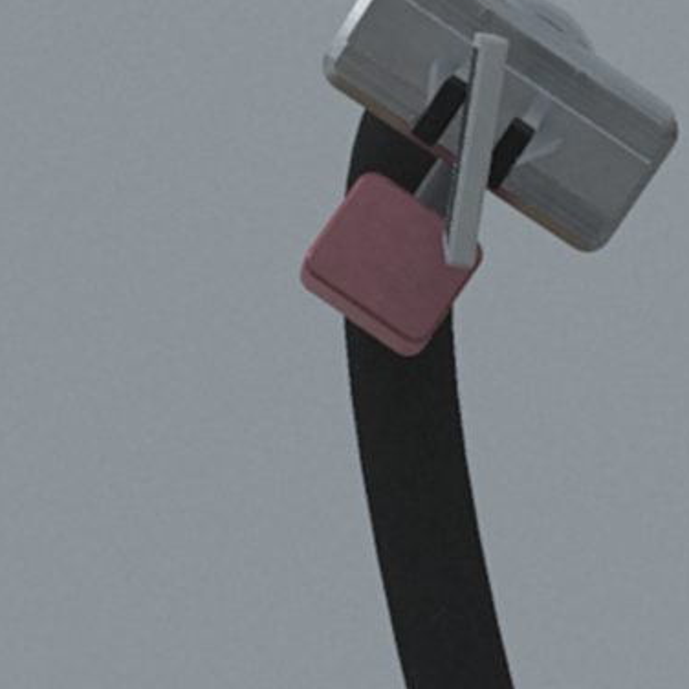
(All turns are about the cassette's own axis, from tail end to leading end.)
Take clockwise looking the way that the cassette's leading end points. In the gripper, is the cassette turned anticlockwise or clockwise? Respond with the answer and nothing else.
clockwise

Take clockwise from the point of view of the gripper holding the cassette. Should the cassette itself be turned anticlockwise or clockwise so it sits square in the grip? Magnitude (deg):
25 degrees anticlockwise
